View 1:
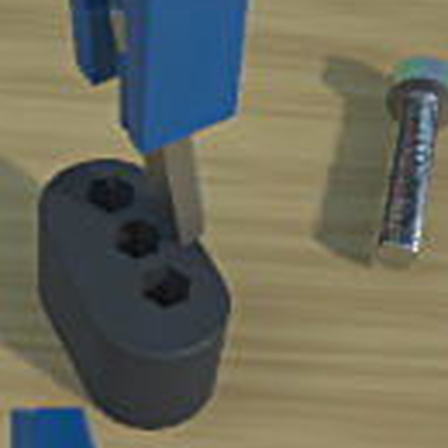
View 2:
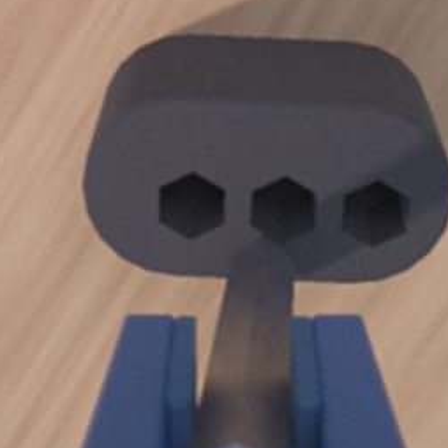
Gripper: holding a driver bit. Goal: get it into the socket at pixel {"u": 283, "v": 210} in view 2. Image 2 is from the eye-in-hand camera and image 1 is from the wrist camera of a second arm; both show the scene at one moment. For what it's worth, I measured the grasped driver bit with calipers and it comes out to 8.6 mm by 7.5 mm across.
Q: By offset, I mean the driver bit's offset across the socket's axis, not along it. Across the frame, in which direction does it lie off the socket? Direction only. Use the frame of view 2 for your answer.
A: left
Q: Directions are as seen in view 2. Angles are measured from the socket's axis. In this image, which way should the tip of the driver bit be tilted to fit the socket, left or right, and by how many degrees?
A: Left, 2 degrees
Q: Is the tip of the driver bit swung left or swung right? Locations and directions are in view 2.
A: It's swung right.
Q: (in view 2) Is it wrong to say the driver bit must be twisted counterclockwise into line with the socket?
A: Yes
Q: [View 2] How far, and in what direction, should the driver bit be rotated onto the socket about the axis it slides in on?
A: 3 degrees clockwise
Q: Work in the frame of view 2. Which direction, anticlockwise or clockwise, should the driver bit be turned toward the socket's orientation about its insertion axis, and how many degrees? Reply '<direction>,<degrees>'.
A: clockwise,3
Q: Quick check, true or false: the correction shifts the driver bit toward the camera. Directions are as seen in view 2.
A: True
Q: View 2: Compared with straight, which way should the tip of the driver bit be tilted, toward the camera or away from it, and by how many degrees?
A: Toward the camera, 14°
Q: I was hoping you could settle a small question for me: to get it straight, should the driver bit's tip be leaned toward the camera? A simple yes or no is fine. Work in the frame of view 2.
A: Yes
